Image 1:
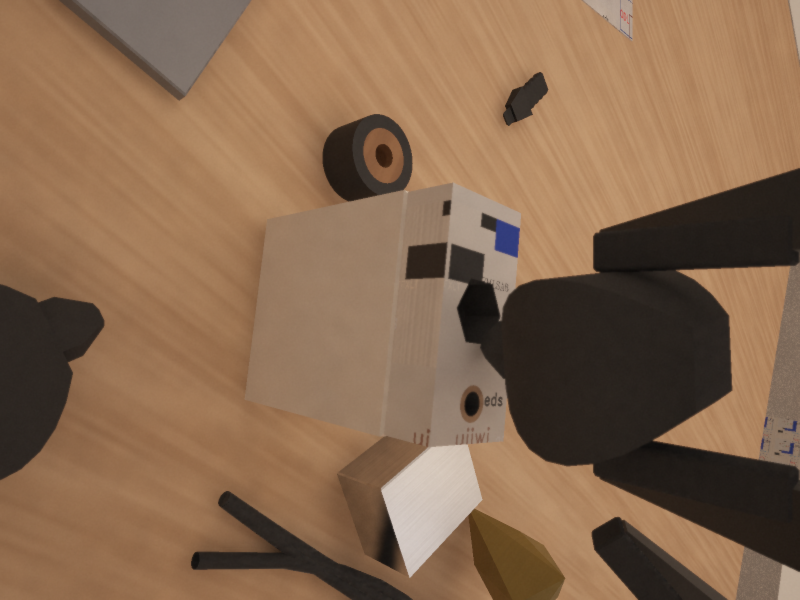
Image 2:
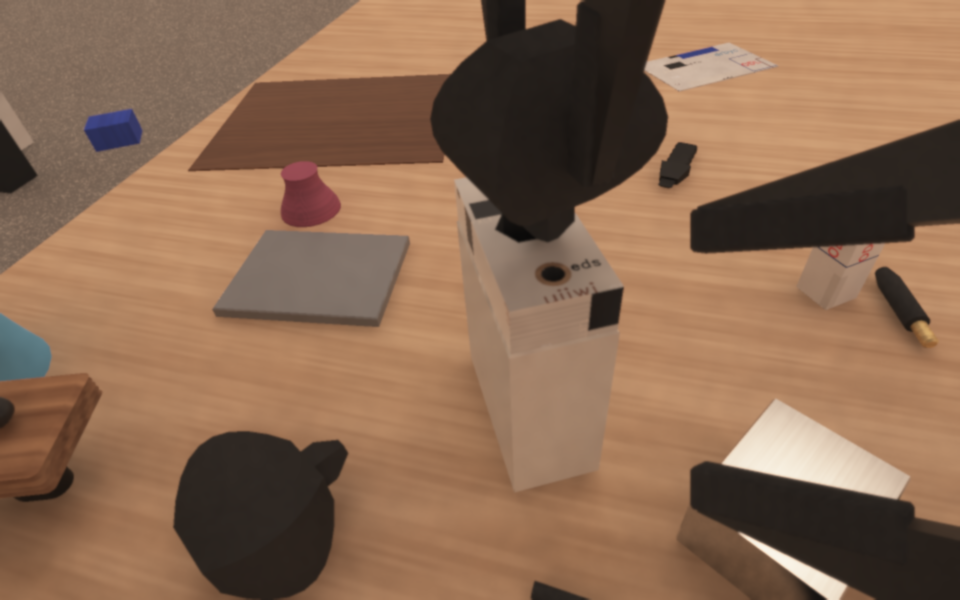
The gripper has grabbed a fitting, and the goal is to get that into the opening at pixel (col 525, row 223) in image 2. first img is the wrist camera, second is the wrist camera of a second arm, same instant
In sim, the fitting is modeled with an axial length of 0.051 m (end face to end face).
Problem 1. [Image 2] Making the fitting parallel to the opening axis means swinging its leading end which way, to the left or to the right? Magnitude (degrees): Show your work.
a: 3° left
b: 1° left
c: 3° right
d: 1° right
Leading end at (547, 235)
50 mm back along its center line: (541, 42)
If it were straight, that would be at (552, 40)
The difference has a component of 10.8 px to the left
At about 4.88 px/mm, that's 10.8 / 4.88 = 2.2 mm
Its back end leans asin(2.2 / 50) = 3° that way, so its leading end points to the right
Final answer: a
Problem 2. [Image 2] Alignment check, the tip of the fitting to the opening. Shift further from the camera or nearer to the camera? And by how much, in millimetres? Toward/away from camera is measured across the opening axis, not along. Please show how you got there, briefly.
Image 2: leading end at (547, 235), opening at (525, 223)
Image 1: leading end at (488, 345), opening at (479, 312)
Let g be the gap along the axis, d the offset away from image 2's camera, and s the offset to the right in image 2
s ≈ 5.9 mm
In image 2 it looks -3.2 mm out along the axis: 0.81 g + 0.59 d - 0.01 s = -3.2
In image 1 it looks 8.3 mm across the axis (down is positive): -0.91 d + 0.42 s = 8.3
Solving: g = 0.8 mm, d = -6.4 mm
Final answer: Further, 6.4 mm
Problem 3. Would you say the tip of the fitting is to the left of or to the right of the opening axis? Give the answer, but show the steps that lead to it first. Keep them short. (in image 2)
Leading end at (547, 235), opening at (525, 223)
Gap along the axis ≈ 0.8 mm
Pushed straight in, it lands at (547, 237)
Its miss has a component of 21.7 px to the right
Scale that way ≈ 3.7 px/mm
Offset = 21.7 / 3.7 = 5.9 mm
Final answer: Right
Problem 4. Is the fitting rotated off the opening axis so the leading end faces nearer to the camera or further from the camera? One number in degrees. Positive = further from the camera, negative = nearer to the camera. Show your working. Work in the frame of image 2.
If it were straight, the fitting would be seen about 53° from end-on
It's seen about 52° from end-on
Its back end leans 53 - 52 = 1° nearer to the camera, so its leading end points further from the camera
Final answer: 1
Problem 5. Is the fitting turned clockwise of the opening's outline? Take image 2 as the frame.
No.
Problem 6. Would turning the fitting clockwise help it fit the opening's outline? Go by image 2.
Yes.
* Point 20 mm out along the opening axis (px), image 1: (552, 313)
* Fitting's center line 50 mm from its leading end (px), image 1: (709, 360)
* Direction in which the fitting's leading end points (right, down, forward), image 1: [-0.66, 0.01, 0.75]
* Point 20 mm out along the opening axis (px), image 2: (525, 158)
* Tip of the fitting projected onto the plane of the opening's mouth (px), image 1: (485, 345)
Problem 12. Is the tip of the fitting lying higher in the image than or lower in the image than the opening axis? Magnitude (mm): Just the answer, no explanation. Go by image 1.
Lower, 8.2 mm
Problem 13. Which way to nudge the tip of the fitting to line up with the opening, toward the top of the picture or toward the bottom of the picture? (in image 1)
Up
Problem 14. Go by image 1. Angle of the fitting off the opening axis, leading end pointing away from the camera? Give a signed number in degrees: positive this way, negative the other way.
3
